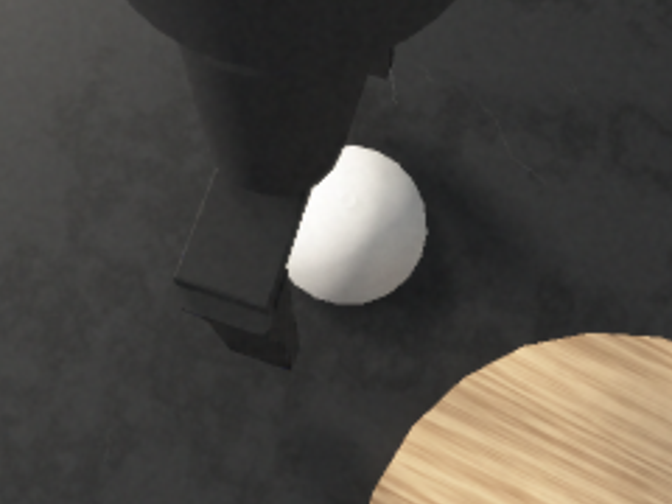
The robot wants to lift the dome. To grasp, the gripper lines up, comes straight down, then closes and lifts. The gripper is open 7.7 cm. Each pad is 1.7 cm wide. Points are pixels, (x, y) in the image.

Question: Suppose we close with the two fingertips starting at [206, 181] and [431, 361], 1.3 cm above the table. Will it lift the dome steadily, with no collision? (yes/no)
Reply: no
